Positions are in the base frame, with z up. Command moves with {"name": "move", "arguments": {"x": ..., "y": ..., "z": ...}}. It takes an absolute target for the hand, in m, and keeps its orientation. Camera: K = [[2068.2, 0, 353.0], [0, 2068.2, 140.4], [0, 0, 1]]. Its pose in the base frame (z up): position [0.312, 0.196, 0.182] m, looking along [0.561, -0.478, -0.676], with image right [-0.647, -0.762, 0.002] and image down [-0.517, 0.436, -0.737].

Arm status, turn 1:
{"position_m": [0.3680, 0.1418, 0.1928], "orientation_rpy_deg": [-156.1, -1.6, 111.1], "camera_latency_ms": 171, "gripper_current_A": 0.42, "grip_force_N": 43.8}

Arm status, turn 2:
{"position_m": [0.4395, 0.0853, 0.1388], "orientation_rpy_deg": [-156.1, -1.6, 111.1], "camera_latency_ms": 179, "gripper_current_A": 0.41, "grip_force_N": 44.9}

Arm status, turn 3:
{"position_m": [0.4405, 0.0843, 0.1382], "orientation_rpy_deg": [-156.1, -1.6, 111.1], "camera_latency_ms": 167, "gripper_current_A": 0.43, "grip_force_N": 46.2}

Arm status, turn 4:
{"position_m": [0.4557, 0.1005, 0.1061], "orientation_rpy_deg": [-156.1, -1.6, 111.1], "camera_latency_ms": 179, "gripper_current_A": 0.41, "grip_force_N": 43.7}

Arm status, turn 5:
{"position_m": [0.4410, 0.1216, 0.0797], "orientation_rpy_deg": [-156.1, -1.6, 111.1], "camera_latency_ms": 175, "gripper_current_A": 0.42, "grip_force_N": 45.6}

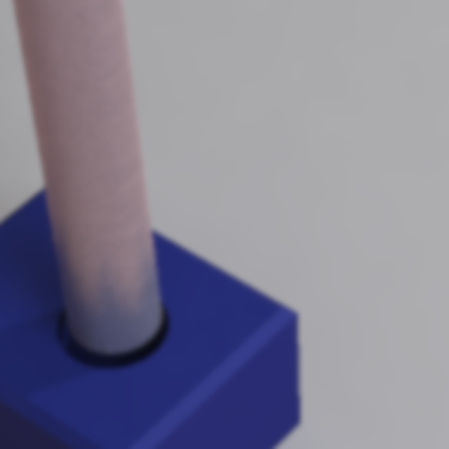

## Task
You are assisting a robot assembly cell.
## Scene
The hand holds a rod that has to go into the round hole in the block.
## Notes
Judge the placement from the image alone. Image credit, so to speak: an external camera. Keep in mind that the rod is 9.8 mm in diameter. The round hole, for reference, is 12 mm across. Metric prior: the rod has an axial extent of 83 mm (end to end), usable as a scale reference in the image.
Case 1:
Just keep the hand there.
{"name": "move", "arguments": {"x": 0.4410, "y": 0.1216, "z": 0.0797}}

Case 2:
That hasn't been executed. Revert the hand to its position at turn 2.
{"name": "move", "arguments": {"x": 0.4395, "y": 0.0853, "z": 0.1388}}

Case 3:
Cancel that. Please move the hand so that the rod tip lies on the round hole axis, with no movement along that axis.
{"name": "move", "arguments": {"x": 0.4412, "y": 0.1218, "z": 0.0797}}
